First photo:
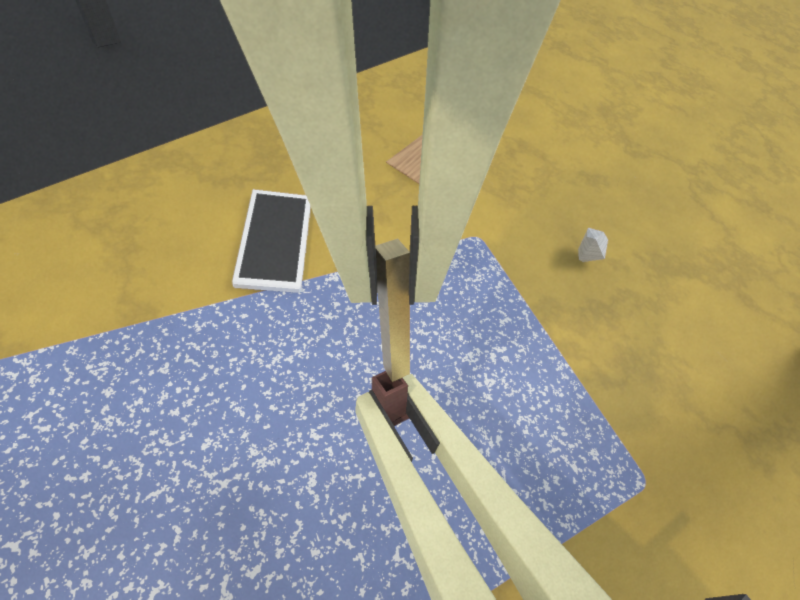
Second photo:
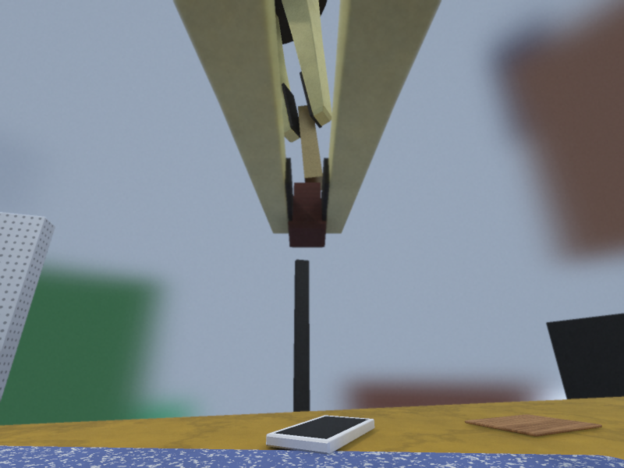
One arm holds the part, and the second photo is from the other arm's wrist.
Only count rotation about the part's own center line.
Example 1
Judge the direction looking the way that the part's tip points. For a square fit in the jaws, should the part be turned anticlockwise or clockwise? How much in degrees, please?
26° clockwise
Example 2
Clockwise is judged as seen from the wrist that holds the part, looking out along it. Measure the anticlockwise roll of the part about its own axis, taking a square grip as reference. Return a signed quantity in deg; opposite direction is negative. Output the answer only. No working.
+26
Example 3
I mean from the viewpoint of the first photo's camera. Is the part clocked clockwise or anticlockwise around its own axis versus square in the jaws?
Anticlockwise
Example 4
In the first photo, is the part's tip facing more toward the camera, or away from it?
Away
